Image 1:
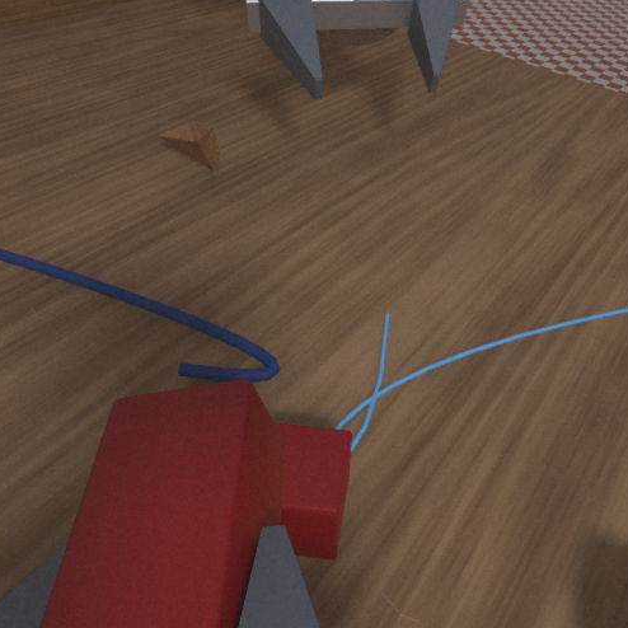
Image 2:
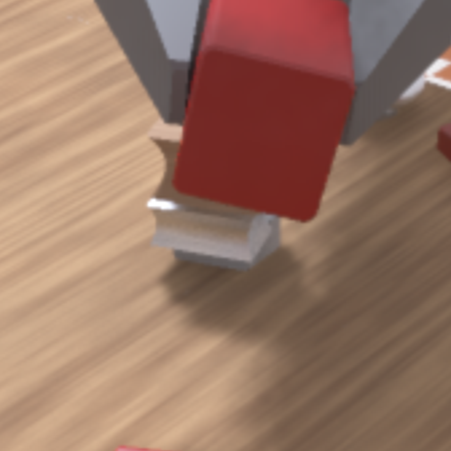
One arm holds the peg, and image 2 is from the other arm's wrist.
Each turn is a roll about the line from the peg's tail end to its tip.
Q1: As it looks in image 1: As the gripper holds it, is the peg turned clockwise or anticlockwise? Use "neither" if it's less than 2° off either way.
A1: Anticlockwise
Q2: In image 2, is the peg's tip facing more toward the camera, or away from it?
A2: Toward
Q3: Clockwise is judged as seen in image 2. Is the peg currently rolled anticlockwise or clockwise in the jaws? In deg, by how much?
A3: Clockwise, 7°
